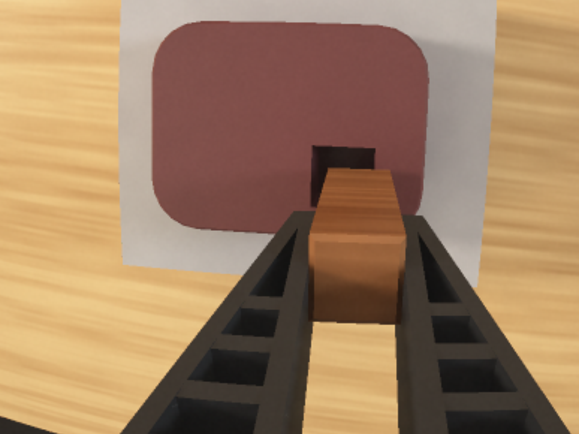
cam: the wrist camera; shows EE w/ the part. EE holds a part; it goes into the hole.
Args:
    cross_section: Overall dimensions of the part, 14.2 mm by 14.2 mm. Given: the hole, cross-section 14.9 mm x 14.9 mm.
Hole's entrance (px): (342, 178)
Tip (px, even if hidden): (358, 198)
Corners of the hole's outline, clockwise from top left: (311, 145), (375, 148), (372, 210), (310, 207)
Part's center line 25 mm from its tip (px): (357, 226)
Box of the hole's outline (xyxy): [310, 145, 375, 210]
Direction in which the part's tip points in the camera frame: [0.02, -0.18, 0.98]
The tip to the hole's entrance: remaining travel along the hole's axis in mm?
Hard to tell from nearly end-on: roughly 0 to 15 mm. A look from the side would help.
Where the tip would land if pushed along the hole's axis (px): (358, 196)
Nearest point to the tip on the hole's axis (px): (341, 179)
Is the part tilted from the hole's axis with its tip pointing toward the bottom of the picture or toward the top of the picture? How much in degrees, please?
Up, 1°
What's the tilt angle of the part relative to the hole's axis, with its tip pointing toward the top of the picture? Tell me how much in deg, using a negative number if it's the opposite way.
1
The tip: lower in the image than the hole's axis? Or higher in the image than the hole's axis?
Lower
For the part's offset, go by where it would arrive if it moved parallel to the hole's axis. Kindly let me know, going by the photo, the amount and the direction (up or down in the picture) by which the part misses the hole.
Down, 4.4 mm
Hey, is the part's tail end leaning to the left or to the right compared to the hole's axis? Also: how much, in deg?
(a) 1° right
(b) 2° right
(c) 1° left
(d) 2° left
b
